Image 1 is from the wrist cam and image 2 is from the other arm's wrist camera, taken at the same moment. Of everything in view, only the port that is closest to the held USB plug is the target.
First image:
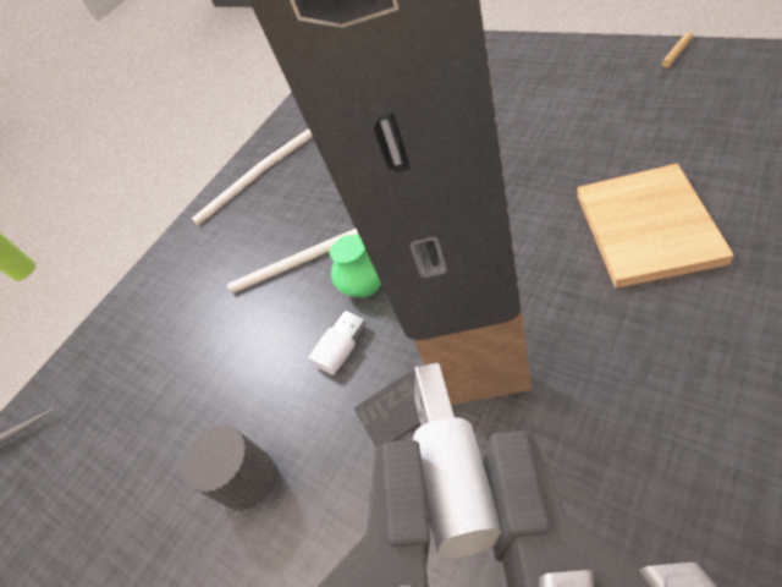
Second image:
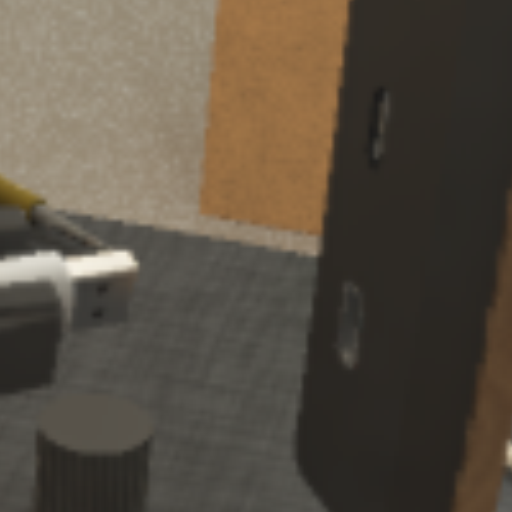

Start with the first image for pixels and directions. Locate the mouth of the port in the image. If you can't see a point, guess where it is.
[428, 258]
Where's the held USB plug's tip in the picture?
[426, 380]
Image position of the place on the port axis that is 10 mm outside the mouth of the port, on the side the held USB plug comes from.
[433, 288]
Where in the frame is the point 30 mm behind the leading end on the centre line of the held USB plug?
[468, 541]
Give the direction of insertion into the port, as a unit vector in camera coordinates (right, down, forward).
[-0.08, -0.79, 0.61]
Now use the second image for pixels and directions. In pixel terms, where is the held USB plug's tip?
[127, 286]
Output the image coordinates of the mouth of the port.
[349, 325]
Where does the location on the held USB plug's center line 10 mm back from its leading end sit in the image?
[70, 295]
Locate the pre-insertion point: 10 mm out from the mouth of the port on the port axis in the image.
[296, 331]
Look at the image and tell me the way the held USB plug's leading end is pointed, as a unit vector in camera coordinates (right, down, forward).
[0.91, -0.19, 0.37]
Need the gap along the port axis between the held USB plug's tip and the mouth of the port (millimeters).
40 mm
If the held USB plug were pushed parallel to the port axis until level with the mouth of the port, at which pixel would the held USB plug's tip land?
[348, 262]
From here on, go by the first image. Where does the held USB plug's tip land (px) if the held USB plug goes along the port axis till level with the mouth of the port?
[406, 234]
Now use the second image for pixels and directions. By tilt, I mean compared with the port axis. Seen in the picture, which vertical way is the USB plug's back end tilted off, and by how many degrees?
Down, 3°
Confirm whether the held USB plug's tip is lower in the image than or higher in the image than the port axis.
Higher
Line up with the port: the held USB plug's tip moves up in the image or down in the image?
Down
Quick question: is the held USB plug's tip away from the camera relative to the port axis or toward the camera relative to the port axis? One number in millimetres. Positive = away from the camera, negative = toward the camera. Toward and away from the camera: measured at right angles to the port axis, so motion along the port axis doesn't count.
-2
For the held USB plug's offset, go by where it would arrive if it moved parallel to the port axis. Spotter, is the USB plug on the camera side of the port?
Yes
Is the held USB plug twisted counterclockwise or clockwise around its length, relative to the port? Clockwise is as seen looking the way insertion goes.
Clockwise
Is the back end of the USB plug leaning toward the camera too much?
Yes
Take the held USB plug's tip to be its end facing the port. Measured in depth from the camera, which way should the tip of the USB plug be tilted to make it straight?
Toward the camera
